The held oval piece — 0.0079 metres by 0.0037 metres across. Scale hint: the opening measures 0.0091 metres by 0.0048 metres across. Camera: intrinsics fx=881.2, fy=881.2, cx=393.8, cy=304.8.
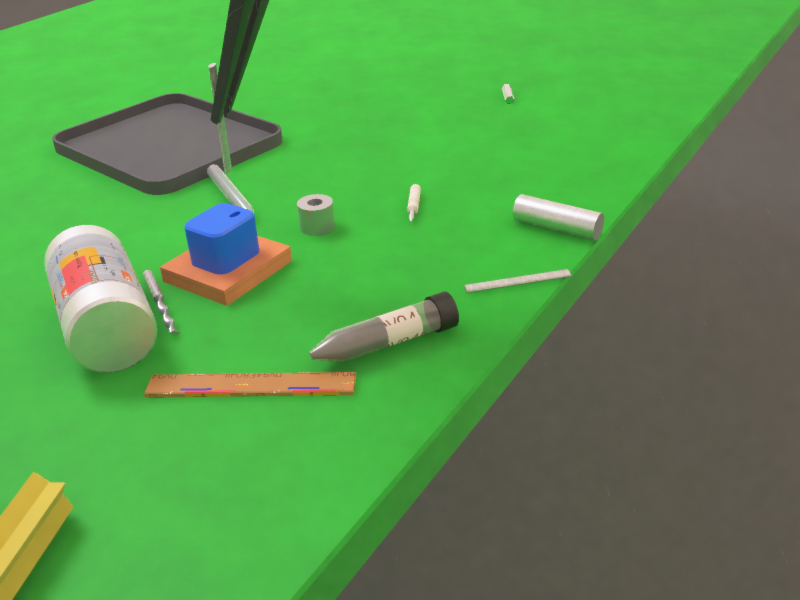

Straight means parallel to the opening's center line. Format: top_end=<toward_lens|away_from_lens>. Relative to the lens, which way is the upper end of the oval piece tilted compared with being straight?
top_end=toward_lens

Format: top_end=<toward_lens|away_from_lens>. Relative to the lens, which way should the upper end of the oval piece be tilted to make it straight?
top_end=away_from_lens

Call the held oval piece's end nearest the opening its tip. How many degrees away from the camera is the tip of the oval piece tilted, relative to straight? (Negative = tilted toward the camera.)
2°
